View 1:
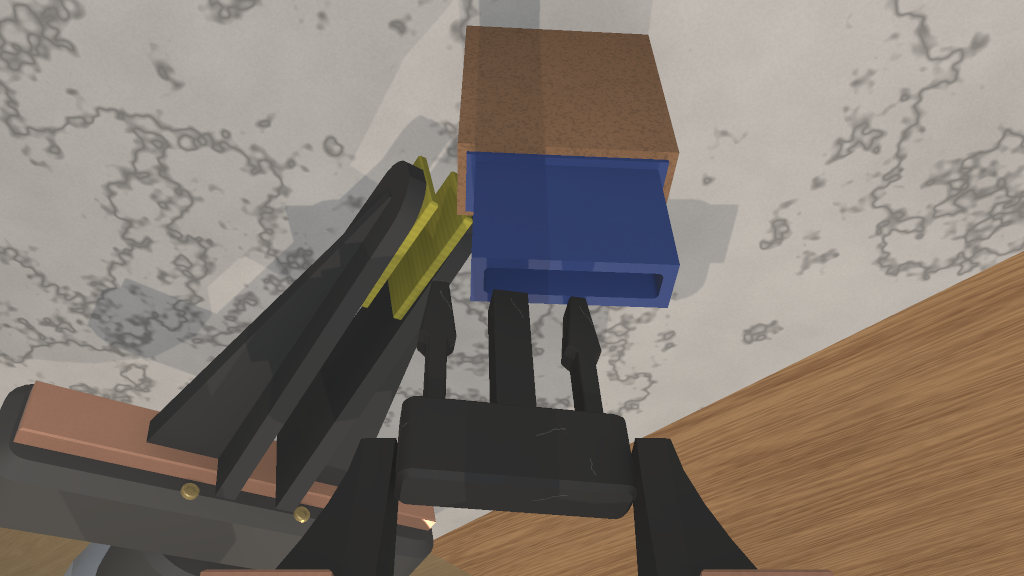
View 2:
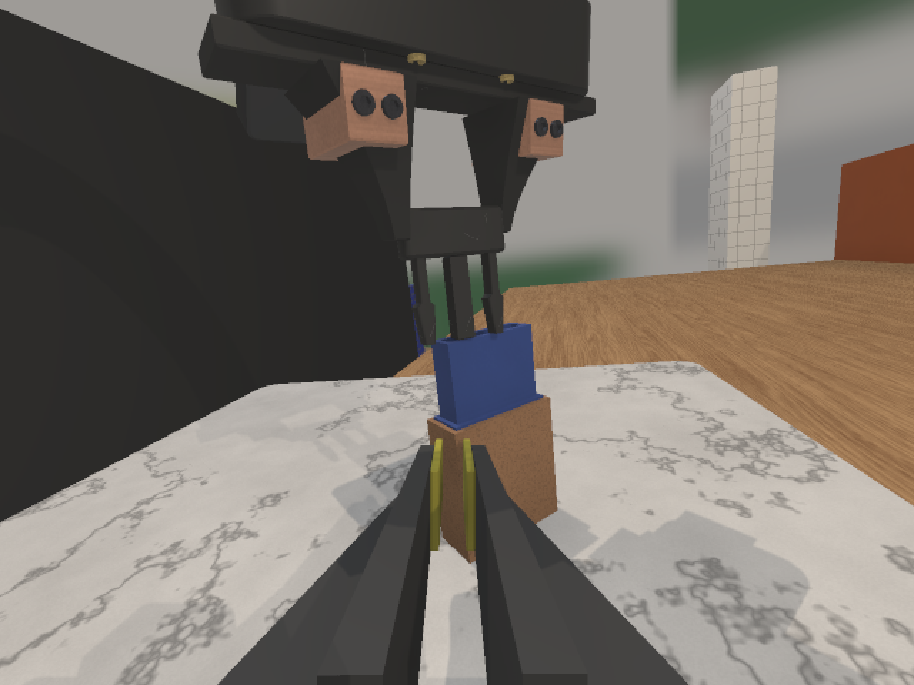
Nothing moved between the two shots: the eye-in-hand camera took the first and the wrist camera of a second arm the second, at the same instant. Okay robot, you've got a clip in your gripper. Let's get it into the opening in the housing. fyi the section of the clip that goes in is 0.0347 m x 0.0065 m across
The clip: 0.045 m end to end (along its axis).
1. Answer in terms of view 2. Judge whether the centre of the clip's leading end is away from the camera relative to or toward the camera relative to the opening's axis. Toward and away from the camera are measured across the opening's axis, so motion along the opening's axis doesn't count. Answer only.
Toward
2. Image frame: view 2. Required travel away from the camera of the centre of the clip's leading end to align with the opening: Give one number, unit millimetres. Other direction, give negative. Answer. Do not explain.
11
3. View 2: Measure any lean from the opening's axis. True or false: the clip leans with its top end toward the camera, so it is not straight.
False
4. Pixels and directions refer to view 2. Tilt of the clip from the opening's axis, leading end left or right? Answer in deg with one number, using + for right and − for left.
0
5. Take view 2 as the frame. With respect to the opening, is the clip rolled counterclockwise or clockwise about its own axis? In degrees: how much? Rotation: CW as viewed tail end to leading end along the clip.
Clockwise, 8 degrees
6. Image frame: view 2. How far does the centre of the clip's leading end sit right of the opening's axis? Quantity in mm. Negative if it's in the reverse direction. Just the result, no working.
-8
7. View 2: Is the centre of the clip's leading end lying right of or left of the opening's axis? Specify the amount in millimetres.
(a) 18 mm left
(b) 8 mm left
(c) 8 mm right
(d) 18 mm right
b
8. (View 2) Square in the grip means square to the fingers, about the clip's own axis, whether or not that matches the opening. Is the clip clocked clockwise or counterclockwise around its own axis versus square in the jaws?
Clockwise
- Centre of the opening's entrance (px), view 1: [572, 283]
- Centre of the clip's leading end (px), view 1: [507, 300]
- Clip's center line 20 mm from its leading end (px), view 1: [511, 376]
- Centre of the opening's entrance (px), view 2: [482, 332]
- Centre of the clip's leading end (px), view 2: [463, 338]
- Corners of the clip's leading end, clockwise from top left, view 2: [420, 344], [495, 331], [504, 332], [426, 346]
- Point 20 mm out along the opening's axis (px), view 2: [477, 280]
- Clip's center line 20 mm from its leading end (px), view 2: [457, 283]
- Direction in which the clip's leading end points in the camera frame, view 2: [0.11, 0.98, 0.15]
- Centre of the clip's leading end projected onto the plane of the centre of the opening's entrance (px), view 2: [463, 339]
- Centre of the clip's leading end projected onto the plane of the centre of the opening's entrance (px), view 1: [507, 298]
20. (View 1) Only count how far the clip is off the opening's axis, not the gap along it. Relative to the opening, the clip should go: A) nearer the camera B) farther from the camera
A
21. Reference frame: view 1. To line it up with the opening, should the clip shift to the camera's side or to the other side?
the camera's side
